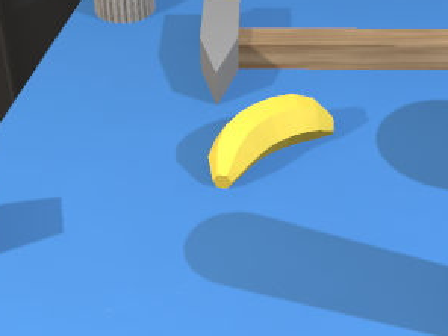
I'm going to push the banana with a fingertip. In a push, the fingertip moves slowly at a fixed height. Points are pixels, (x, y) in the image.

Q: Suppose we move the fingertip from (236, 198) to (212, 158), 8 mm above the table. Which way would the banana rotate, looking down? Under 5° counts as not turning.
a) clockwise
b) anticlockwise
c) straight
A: a
